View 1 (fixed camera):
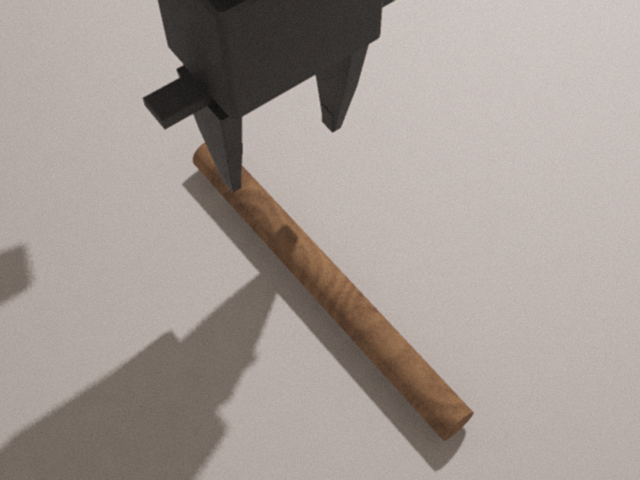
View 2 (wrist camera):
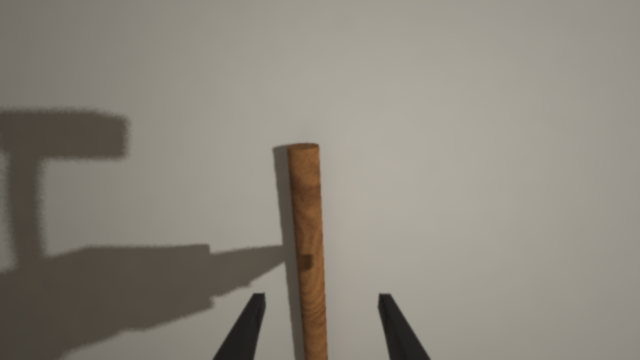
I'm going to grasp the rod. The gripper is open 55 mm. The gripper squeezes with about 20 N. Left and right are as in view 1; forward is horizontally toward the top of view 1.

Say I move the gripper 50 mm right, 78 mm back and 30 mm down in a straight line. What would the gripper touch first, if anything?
Nothing
